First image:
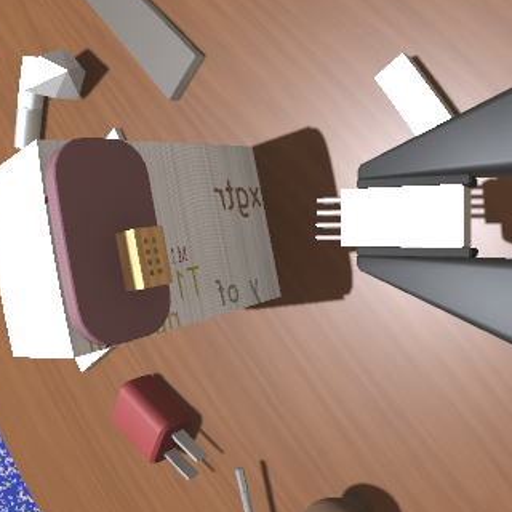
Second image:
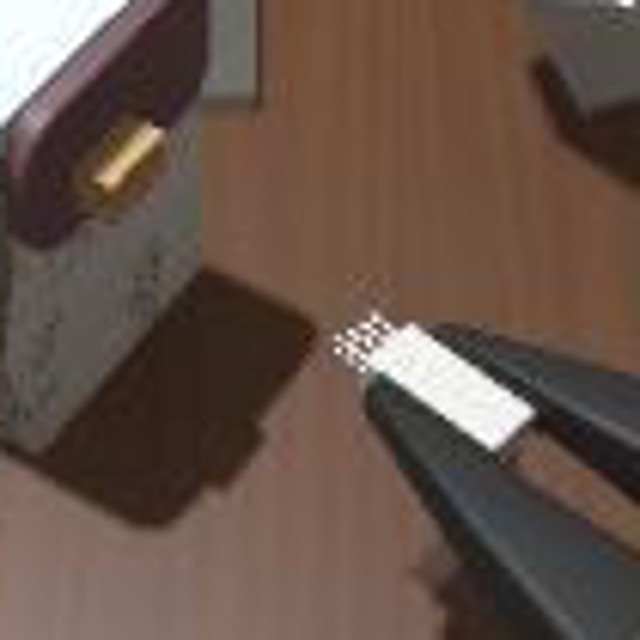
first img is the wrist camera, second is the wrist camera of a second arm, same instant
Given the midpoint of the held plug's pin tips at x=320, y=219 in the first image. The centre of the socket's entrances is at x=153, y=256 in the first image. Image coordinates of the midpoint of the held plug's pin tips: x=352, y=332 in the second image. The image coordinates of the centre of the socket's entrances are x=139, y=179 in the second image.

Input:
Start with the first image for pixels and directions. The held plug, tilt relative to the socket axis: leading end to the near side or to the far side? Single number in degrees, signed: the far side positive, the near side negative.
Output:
0
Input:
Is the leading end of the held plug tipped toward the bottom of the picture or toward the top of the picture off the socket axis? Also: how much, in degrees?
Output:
10° up
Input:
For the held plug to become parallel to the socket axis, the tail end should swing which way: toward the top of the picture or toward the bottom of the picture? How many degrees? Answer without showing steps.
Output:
10° up
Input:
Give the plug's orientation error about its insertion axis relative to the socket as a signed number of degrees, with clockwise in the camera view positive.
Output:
7°
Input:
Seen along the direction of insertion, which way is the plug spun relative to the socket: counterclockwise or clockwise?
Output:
It's spun clockwise.
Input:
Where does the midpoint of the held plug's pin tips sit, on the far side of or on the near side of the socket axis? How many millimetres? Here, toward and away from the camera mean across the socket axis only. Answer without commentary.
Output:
13 mm to the far side
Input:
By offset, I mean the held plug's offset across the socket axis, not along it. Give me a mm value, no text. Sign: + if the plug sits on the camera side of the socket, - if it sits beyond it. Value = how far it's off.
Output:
-13
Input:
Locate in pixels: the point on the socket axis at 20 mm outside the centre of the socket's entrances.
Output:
x=211, y=242
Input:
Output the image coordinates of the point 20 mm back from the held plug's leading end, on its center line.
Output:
x=410, y=217
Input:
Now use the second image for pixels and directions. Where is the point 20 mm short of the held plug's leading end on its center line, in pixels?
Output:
x=451, y=402
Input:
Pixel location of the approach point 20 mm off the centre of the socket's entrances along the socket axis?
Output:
x=244, y=230
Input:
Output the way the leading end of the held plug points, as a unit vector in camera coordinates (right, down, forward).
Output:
[-0.75, -0.51, 0.43]
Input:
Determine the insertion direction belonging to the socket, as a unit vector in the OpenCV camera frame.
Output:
[-0.85, -0.40, 0.36]
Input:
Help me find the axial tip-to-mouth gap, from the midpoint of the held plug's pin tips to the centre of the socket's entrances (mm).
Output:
40
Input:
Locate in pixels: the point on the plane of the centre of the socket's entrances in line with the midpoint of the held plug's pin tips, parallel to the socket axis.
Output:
x=145, y=229
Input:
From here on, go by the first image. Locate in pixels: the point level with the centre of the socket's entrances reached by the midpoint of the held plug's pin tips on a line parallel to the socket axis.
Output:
x=190, y=248
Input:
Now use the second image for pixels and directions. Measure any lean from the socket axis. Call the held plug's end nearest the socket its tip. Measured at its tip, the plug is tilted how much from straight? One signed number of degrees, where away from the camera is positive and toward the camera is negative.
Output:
+5°
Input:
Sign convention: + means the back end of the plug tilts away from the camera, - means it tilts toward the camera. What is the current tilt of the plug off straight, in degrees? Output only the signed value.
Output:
-5
